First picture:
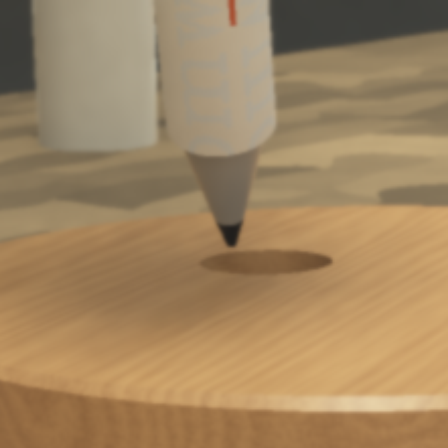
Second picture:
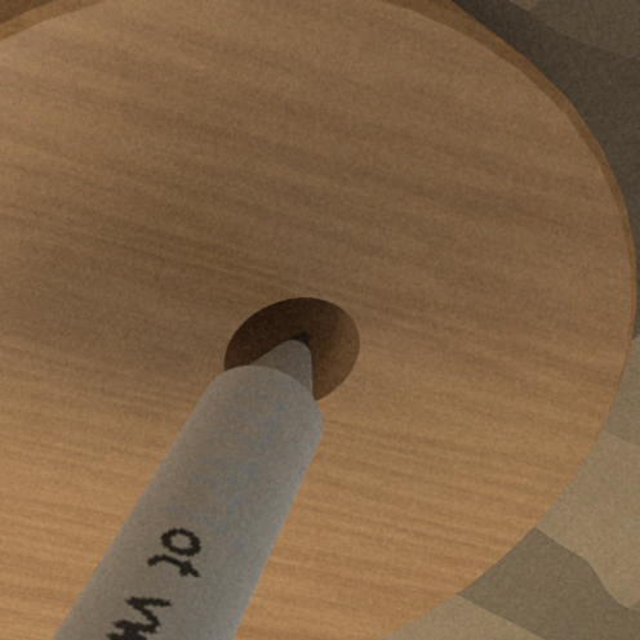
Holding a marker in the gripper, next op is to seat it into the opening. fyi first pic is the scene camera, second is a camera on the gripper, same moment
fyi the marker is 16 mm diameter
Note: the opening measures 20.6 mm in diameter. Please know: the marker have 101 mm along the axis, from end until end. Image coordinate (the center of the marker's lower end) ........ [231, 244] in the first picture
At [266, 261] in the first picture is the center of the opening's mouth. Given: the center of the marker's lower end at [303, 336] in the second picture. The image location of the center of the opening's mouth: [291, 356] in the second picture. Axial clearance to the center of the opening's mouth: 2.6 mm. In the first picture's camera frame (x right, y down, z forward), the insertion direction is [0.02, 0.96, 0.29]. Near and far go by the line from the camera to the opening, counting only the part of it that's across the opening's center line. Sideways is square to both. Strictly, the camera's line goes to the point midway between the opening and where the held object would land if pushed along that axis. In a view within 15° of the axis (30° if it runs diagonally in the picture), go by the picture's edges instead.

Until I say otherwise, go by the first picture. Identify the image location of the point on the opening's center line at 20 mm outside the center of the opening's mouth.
[263, 130]
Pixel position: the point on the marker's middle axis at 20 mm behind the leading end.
[222, 136]
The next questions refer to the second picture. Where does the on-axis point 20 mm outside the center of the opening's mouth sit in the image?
[325, 437]
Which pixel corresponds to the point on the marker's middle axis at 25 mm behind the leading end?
[254, 429]
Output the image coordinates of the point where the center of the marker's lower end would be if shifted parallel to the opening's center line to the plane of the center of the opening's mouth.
[299, 326]
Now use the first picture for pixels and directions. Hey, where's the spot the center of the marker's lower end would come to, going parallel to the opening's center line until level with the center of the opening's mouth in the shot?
[232, 261]
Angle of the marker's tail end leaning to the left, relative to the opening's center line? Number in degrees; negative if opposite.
3
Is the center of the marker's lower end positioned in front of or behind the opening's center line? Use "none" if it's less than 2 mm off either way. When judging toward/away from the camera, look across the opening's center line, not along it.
none
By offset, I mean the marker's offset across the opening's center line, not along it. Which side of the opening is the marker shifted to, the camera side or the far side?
The far side, 0.9 mm.
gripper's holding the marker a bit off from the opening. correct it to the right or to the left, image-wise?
to the right
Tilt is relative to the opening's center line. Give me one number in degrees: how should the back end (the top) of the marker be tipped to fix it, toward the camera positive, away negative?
-28°
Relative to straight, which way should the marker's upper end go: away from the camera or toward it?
Its upper end should go away from the camera.
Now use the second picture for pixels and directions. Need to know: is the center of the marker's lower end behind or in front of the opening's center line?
In front
